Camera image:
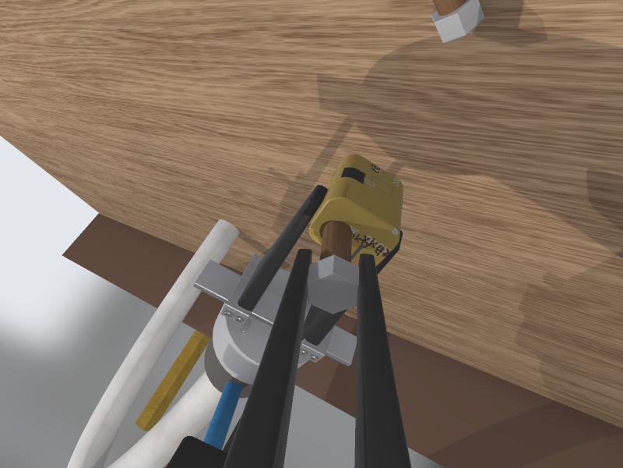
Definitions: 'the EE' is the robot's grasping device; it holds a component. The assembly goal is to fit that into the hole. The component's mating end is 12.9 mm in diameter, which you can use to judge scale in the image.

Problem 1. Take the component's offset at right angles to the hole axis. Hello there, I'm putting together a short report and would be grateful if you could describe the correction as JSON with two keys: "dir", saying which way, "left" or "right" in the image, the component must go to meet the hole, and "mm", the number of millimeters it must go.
{"dir": "left", "mm": 1.3}
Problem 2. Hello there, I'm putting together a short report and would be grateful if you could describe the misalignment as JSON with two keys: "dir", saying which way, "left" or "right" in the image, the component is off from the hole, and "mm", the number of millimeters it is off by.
{"dir": "right", "mm": 1.3}
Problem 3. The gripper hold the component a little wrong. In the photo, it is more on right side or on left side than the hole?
Right side
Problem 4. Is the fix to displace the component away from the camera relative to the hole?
Yes
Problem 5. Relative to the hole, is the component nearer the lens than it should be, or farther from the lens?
Nearer
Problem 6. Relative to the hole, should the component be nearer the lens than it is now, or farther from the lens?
Farther
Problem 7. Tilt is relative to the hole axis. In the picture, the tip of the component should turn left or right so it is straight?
right
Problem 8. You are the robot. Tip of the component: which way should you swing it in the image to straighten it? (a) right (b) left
a
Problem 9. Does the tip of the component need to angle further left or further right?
Further right
